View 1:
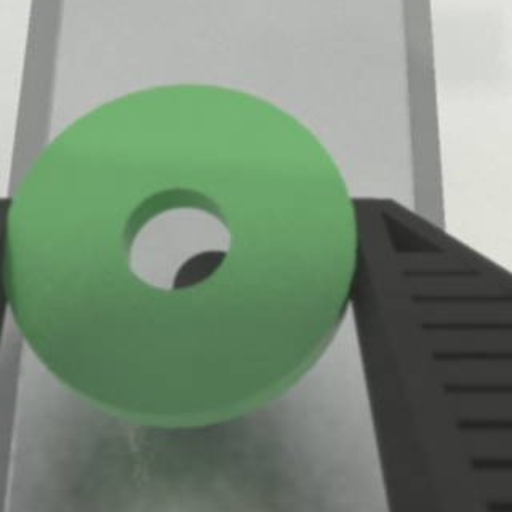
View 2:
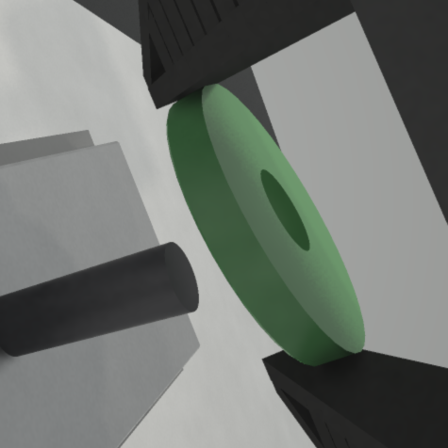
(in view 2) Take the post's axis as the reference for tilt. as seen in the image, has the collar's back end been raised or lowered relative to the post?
it's been raised.

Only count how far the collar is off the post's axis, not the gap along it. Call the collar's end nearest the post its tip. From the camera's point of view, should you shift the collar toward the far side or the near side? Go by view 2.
The far side

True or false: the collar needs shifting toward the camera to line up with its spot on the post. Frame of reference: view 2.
False

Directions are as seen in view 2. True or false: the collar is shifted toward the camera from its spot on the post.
True

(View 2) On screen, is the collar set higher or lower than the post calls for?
higher

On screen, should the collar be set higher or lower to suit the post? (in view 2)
lower
